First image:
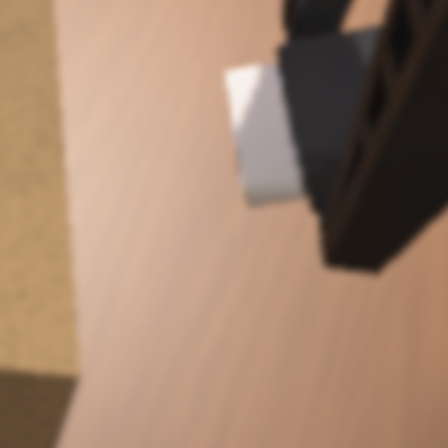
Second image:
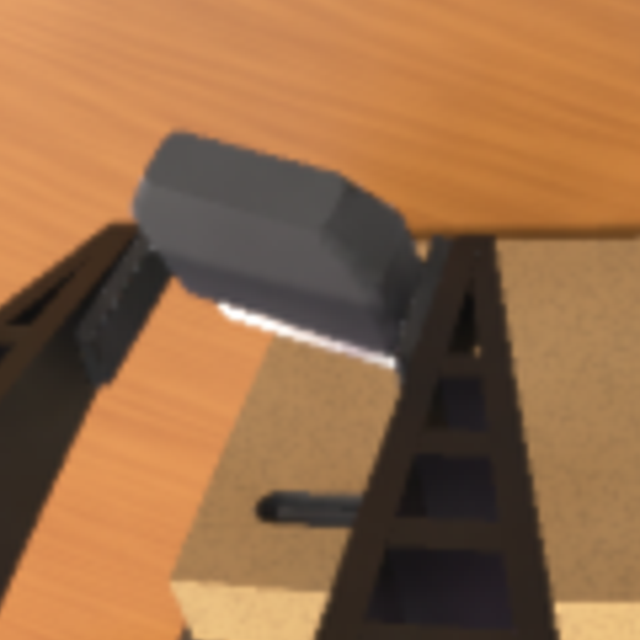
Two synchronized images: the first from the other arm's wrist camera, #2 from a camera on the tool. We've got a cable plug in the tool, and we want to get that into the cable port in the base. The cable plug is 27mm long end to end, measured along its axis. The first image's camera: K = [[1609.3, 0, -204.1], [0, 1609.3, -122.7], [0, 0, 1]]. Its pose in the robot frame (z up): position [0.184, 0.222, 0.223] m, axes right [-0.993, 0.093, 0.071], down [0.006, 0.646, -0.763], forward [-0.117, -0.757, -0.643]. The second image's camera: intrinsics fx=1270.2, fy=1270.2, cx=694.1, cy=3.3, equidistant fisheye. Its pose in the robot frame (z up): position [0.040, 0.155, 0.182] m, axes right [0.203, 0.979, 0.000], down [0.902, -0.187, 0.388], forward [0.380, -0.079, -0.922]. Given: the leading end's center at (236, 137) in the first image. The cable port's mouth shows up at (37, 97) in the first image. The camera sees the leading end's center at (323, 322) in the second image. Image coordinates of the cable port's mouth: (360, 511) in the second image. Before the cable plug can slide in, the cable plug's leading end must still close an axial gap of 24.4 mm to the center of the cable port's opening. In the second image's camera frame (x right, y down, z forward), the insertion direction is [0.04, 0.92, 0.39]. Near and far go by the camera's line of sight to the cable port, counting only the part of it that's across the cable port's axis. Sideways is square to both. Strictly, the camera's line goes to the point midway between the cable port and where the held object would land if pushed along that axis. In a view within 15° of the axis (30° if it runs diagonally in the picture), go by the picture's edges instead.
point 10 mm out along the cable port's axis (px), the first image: (121, 105)
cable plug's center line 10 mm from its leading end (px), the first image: (321, 121)
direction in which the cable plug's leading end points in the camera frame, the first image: [-0.93, 0.23, 0.28]
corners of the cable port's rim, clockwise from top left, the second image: (262, 489), (472, 497), (465, 533), (250, 523)
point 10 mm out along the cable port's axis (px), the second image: (342, 447)
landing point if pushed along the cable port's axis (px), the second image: (365, 490)
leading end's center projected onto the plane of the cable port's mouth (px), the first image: (32, 116)
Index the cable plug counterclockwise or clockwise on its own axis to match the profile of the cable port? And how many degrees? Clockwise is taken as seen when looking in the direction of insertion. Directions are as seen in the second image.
counterclockwise, 16.4 degrees
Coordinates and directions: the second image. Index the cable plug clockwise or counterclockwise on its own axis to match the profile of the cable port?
counterclockwise
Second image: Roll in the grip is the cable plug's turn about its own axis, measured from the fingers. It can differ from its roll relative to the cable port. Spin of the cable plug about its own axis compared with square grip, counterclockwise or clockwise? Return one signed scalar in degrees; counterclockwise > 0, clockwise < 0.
-15.5
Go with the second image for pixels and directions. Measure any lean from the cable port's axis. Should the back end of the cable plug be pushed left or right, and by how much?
Right, 9.5°
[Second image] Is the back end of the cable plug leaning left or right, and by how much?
Left, 9.5°
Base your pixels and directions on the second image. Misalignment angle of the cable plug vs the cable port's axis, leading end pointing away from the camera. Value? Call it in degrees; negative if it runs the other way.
23.4
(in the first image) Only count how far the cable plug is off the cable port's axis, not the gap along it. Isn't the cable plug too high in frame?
No
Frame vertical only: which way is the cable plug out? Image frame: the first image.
Toward the bottom
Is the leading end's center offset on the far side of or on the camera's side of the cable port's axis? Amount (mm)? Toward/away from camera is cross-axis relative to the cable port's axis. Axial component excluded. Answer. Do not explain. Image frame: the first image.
far side, 2.6 mm
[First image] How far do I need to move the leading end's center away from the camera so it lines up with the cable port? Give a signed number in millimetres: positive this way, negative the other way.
-2.6
